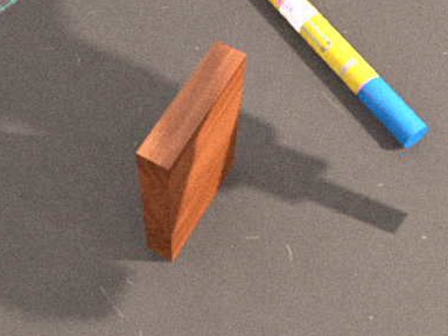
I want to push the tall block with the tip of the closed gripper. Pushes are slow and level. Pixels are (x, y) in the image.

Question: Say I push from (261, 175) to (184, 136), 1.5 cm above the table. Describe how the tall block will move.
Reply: It slides, and turns counterclockwise by about 40° (seen from above).
